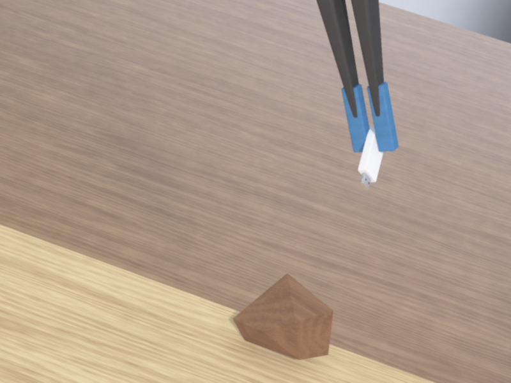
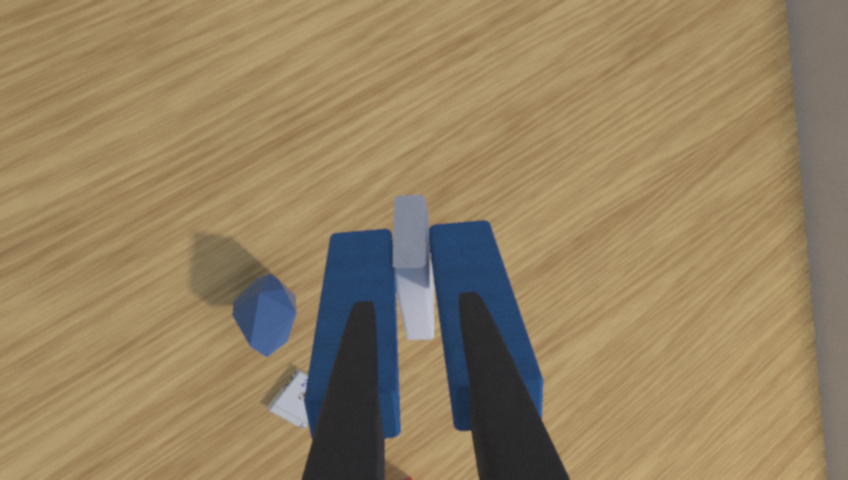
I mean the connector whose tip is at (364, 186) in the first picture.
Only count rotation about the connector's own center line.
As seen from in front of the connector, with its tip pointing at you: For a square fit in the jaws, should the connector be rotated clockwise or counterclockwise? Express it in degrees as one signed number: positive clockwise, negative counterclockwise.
+4.4
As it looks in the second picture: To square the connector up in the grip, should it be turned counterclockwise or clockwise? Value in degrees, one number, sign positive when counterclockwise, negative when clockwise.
+4.4
